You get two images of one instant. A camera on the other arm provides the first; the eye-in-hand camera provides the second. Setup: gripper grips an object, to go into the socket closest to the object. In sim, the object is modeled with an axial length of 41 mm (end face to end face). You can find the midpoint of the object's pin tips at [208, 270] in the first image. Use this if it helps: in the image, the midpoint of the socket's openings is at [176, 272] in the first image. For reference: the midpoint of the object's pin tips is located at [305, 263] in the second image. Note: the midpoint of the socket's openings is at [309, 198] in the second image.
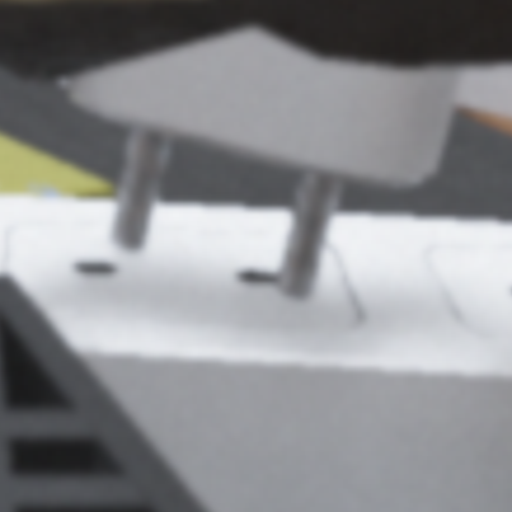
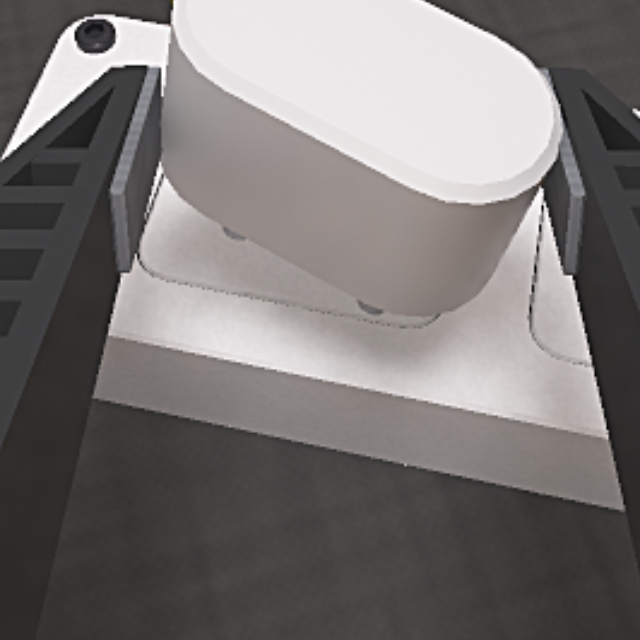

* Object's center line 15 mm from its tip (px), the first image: [239, 142]
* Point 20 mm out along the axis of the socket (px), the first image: [190, 107]
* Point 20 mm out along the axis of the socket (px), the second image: [312, 104]
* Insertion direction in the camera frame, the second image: [-0.04, 0.66, 0.75]
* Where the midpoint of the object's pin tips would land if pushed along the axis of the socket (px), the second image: [304, 284]
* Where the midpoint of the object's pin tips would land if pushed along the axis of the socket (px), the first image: [204, 312]
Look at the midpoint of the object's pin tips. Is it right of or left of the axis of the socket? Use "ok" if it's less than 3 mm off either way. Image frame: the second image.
ok
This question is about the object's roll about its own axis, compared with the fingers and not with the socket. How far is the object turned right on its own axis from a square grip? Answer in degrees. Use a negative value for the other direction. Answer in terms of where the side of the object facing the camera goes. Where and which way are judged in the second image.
-26
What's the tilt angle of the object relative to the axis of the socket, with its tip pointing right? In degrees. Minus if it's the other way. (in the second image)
-8
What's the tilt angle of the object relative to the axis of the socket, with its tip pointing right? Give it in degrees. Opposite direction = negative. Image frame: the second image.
-8
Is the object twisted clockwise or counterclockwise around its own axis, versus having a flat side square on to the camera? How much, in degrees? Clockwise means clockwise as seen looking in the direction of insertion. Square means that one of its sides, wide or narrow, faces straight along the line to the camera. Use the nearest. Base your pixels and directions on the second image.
13° clockwise
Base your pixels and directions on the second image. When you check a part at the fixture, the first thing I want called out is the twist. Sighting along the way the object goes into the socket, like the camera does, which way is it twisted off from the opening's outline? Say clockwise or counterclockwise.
clockwise
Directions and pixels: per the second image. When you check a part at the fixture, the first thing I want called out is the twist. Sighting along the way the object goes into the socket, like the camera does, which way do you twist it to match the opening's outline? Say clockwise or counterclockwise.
counterclockwise
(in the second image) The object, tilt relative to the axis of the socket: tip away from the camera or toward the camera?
Away
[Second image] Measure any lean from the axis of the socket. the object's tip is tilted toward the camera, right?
no
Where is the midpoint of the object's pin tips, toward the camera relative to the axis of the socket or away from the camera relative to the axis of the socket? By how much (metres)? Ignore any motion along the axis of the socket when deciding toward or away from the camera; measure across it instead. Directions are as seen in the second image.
0.0131 m toward
